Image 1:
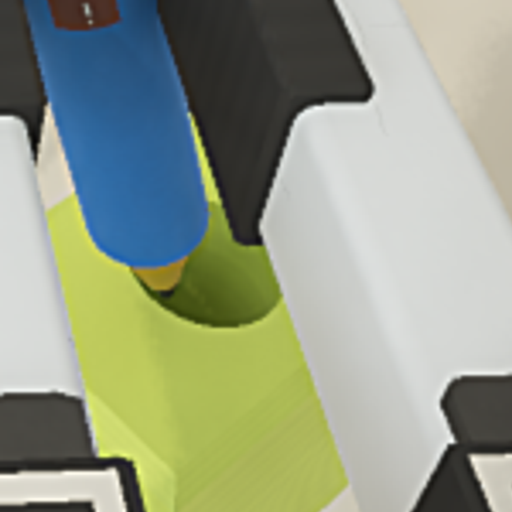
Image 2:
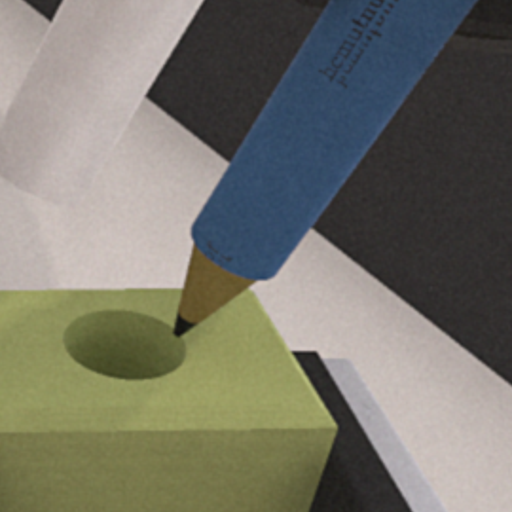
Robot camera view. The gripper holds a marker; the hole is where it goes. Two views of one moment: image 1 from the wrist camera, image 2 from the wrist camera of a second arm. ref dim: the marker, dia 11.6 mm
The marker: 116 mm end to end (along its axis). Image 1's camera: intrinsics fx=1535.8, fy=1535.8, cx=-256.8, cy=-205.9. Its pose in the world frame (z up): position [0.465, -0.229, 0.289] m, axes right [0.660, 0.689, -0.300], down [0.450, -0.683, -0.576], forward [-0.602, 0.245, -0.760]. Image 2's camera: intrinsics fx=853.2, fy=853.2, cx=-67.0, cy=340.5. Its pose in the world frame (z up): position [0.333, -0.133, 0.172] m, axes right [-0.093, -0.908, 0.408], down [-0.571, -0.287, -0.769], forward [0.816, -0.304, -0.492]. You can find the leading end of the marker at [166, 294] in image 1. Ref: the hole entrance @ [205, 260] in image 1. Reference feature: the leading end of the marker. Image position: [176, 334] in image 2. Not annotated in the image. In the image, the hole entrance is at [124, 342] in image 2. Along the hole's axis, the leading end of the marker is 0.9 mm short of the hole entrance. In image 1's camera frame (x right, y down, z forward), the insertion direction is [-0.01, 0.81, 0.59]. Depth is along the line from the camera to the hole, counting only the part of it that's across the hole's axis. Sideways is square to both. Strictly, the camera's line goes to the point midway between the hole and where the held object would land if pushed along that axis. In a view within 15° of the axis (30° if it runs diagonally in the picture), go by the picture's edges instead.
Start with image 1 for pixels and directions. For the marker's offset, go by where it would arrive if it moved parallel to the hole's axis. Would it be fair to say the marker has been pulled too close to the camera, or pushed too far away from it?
pulled

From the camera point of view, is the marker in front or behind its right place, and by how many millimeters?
In front, 7 mm

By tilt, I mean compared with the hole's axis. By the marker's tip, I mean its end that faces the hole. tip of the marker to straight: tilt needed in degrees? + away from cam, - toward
-12°

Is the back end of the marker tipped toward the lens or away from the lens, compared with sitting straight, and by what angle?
Toward the lens, 12°

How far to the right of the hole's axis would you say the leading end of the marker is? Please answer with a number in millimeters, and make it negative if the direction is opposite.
-3

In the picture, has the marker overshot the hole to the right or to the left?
It has overshot to the left.
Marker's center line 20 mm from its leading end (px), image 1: [137, 181]
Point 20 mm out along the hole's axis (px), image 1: [244, 129]
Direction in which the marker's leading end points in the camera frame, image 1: [0.30, 0.73, 0.62]
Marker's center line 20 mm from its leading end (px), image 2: [258, 213]
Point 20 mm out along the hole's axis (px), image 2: [145, 205]
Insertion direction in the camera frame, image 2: [0.00, 0.82, 0.57]
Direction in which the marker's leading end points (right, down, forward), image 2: [-0.29, 0.70, 0.65]
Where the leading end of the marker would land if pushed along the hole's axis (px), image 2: [175, 339]
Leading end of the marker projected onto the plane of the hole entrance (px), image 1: [164, 299]
